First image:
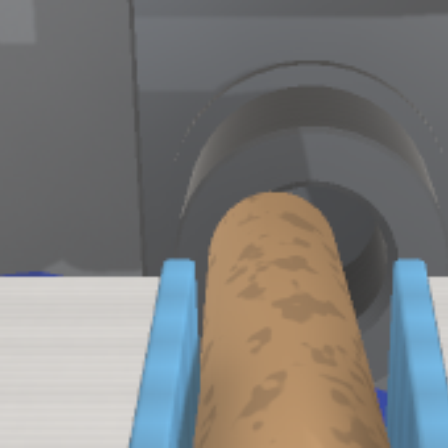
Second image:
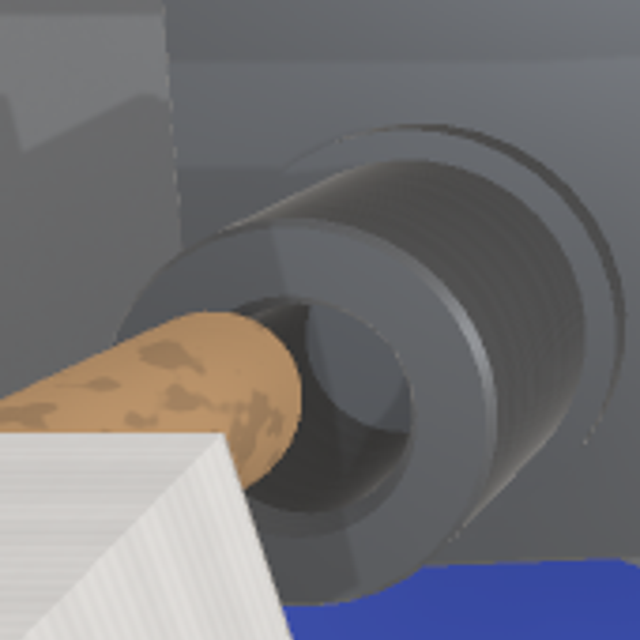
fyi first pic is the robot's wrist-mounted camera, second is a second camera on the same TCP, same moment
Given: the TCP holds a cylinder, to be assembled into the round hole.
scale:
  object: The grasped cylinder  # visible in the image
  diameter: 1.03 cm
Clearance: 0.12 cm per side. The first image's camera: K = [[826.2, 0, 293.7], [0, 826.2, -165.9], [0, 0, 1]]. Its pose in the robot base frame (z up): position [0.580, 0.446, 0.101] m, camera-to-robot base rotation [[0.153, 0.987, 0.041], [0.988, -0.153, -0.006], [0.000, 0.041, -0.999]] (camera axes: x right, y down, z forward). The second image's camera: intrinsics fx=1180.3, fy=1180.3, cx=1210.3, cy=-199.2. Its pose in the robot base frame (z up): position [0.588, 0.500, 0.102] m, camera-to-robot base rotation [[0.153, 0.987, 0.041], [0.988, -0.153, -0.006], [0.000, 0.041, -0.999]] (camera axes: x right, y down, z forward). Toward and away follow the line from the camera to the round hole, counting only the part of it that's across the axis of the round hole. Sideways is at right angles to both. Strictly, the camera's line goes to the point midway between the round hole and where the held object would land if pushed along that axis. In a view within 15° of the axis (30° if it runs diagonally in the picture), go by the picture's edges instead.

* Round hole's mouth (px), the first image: (312, 265)
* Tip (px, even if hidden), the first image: (272, 254)
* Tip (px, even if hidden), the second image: (212, 401)
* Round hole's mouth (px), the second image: (293, 417)
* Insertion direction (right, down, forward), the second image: [0.00, -0.04, 1.00]
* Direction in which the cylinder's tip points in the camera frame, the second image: [-0.07, 0.06, 1.00]
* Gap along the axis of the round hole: 1.6 mm
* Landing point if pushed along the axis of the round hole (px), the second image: (236, 385)
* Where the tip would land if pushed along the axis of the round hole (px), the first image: (273, 243)

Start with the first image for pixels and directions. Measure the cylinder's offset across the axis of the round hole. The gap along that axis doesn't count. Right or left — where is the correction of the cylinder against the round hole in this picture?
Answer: Right

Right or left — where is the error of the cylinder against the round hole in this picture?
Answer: Left

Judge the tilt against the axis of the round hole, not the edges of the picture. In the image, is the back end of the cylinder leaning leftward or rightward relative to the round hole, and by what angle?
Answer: Rightward, 4°

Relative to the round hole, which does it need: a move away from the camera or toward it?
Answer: away

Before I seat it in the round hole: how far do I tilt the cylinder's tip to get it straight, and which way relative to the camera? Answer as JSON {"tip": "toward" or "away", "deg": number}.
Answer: {"tip": "toward", "deg": 6}
